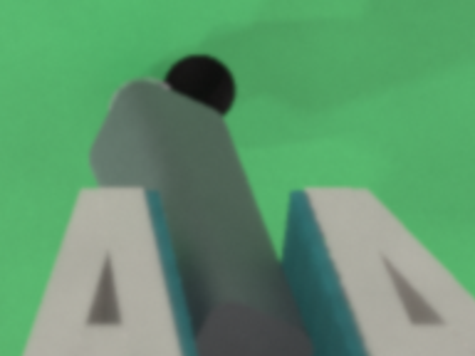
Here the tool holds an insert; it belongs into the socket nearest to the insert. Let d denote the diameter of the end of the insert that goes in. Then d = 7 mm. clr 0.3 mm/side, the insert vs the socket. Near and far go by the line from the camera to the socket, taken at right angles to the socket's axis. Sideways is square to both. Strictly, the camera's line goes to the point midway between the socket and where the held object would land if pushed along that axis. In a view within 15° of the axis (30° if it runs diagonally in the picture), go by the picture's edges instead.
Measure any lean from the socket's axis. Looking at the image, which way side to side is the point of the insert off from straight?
Left

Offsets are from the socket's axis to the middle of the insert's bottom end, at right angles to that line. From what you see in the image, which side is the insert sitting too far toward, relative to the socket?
The left

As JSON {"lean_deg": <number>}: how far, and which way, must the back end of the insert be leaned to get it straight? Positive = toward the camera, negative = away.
{"lean_deg": 5}

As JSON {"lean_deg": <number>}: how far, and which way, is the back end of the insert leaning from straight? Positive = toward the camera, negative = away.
{"lean_deg": -5}
